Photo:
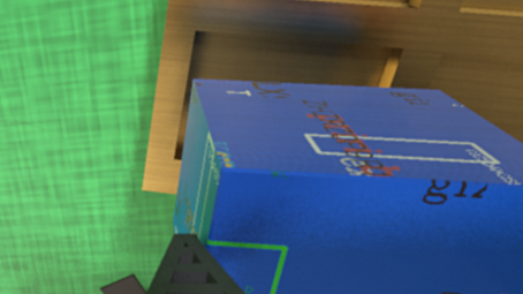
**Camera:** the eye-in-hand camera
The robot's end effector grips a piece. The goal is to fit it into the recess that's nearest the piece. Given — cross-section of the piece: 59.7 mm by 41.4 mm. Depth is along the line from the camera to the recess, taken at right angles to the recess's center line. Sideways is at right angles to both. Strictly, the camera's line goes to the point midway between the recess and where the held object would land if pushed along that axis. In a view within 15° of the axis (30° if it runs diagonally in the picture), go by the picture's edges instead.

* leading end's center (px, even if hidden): (293, 160)
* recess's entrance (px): (278, 108)
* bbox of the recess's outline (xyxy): [173, 30, 403, 180]
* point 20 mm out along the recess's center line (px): (287, 129)
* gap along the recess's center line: 40 mm
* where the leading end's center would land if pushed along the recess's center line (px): (274, 113)
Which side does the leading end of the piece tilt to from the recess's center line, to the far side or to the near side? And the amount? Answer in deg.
3 deg to the near side
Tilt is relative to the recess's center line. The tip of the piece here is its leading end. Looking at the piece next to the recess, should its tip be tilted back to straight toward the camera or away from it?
Its tip should be tilted back away from the camera.
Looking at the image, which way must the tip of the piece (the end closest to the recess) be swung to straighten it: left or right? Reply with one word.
right
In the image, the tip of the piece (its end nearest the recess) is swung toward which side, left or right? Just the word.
left
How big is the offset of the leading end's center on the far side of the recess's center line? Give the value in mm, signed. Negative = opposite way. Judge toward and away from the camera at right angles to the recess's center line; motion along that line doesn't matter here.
1
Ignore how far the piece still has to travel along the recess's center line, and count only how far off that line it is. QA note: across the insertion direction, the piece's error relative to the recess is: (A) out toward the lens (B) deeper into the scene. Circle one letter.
B
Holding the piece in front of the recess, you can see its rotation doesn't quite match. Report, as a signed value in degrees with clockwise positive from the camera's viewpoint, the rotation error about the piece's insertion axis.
-2 degrees
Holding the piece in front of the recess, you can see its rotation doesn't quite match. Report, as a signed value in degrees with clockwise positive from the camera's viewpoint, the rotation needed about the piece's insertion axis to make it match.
+2 degrees
